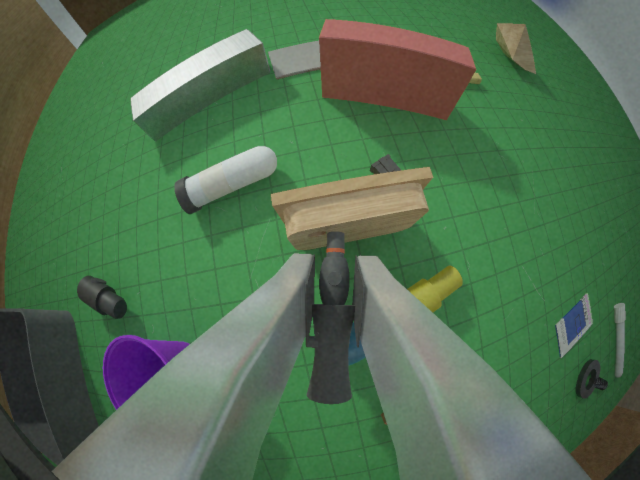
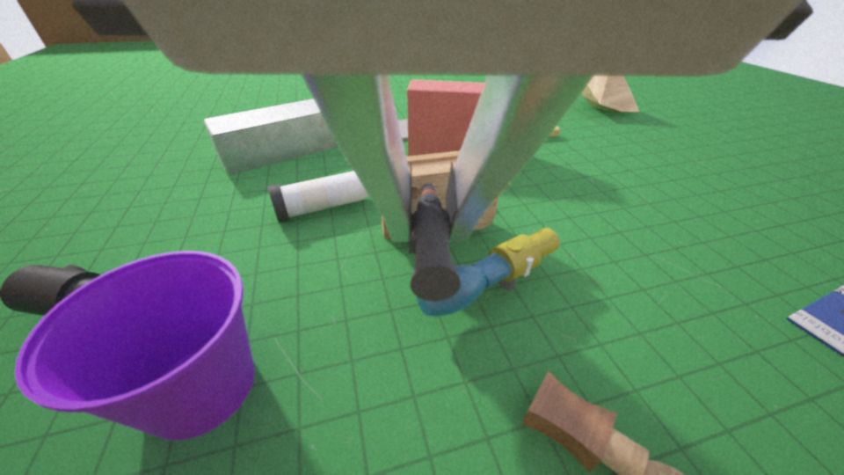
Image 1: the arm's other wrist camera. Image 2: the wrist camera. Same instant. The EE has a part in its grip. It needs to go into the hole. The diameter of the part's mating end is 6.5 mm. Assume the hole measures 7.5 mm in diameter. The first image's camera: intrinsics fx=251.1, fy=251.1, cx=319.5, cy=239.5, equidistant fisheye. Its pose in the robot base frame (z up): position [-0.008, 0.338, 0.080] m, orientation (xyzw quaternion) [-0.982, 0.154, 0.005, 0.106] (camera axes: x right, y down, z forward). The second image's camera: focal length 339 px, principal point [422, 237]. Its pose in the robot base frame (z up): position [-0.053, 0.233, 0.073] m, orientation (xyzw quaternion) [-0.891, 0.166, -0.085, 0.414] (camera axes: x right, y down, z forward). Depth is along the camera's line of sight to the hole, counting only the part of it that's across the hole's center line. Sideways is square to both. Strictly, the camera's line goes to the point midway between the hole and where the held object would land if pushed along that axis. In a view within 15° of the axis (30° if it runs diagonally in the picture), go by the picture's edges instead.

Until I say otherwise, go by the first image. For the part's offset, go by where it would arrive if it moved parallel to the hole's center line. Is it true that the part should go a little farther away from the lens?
Yes
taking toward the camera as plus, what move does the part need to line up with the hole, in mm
-2.6 mm
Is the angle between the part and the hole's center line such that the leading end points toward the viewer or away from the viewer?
Away
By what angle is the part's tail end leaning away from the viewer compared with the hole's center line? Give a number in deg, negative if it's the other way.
-2
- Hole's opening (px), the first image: [316, 234]
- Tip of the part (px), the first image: [335, 233]
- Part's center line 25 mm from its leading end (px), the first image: [333, 301]
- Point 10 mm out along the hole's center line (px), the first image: [321, 259]
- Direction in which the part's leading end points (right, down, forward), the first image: [0.04, -0.97, 0.23]
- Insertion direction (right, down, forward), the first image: [-0.19, -0.96, 0.21]
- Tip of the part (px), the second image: [427, 189]
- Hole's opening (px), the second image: [412, 194]
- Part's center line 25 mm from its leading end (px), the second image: [430, 220]
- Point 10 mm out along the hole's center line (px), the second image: [417, 205]
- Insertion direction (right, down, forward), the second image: [-0.25, -0.63, 0.74]
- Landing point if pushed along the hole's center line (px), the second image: [426, 187]
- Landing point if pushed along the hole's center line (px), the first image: [334, 229]
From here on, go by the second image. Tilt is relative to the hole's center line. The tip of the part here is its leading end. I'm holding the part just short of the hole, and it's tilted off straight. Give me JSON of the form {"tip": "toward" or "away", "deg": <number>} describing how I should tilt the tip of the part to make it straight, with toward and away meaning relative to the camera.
{"tip": "toward", "deg": 6}
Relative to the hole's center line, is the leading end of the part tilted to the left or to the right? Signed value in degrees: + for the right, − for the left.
12
